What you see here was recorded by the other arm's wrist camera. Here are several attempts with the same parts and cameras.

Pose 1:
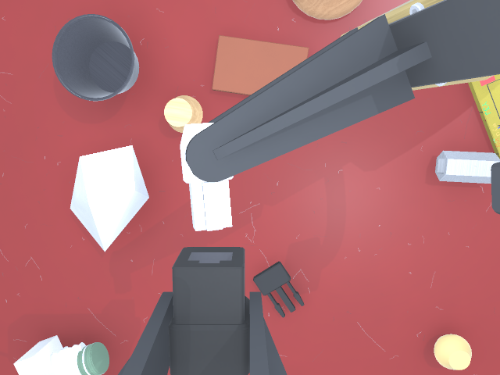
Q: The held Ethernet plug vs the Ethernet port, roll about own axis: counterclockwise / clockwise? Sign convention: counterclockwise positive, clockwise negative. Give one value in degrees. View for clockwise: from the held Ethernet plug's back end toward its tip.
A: 14
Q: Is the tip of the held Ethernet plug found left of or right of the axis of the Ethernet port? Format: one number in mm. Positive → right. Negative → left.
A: 0.6
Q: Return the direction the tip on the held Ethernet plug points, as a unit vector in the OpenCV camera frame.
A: [0.08, 0.99, 0.11]
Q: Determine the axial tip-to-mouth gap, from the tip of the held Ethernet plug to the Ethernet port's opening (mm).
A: 5.3 mm

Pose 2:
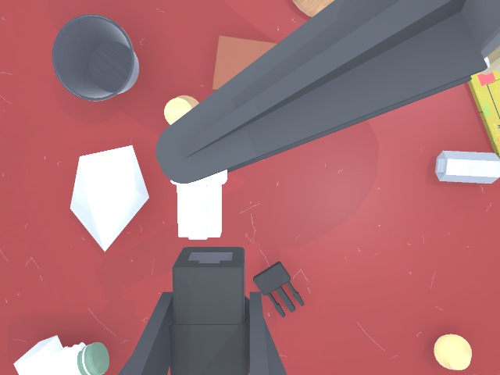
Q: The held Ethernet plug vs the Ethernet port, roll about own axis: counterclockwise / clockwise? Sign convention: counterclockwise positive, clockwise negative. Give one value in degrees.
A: -1
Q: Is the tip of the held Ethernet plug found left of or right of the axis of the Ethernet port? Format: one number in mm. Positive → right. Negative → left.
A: -2.8
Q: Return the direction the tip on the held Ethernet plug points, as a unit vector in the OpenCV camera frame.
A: [0.00, 0.99, 0.16]
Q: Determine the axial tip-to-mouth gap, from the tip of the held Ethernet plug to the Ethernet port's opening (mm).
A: 6.6 mm
